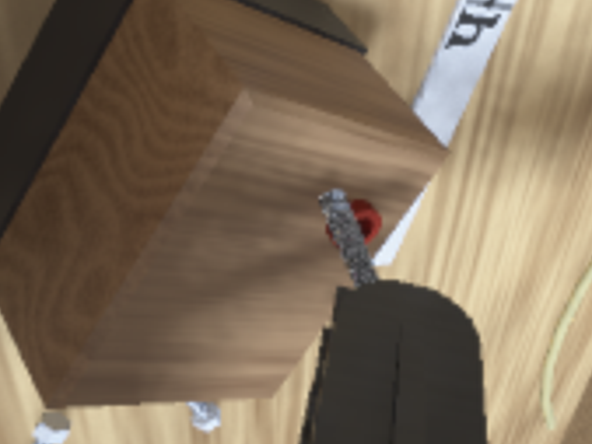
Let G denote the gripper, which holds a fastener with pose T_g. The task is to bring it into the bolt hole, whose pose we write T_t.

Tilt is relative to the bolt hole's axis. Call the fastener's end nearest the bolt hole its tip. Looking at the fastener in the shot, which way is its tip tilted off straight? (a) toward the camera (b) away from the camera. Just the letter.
a
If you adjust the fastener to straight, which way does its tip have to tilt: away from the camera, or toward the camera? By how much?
Away from the camera, 17 degrees
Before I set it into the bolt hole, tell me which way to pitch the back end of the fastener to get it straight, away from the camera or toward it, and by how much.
Toward the camera by 17°
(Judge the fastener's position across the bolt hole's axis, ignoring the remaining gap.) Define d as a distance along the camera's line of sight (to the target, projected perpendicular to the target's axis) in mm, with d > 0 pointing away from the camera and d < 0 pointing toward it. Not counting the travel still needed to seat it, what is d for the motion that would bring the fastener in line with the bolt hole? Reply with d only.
12.1
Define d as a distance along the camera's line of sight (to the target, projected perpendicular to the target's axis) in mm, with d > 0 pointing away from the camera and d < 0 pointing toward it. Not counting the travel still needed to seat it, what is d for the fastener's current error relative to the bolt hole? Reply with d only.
-12.1
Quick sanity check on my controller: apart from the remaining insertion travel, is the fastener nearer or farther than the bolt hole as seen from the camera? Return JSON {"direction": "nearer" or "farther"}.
{"direction": "nearer"}
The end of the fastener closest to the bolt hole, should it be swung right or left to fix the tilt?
It should be swung left.
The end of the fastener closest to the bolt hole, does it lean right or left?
It leans right.
